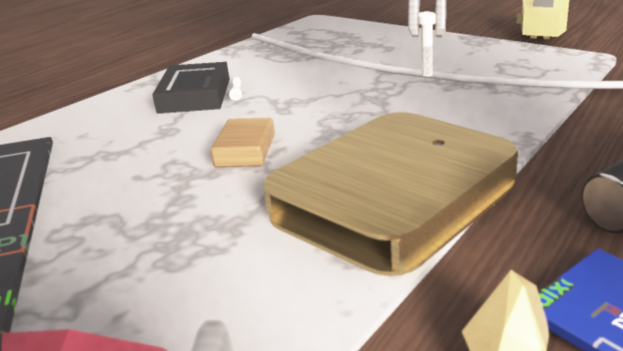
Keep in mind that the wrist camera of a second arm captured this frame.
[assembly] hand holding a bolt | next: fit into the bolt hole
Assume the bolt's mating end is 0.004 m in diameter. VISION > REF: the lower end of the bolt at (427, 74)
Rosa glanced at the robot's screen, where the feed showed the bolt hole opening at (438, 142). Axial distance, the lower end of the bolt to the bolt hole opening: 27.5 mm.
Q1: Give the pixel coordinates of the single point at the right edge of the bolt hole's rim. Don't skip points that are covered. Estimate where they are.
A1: (444, 142)
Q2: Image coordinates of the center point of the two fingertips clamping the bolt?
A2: (426, 35)
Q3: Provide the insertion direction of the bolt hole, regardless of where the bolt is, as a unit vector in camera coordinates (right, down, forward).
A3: [0.02, 0.88, 0.48]
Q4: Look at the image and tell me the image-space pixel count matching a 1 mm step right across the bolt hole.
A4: 2.6
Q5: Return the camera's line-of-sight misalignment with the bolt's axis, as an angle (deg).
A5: 70°
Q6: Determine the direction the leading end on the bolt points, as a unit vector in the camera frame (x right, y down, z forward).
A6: [0.02, 0.88, 0.48]
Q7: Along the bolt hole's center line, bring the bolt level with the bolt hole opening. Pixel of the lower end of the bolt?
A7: (427, 143)
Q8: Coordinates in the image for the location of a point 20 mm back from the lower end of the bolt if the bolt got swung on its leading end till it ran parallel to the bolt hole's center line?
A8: (426, 19)
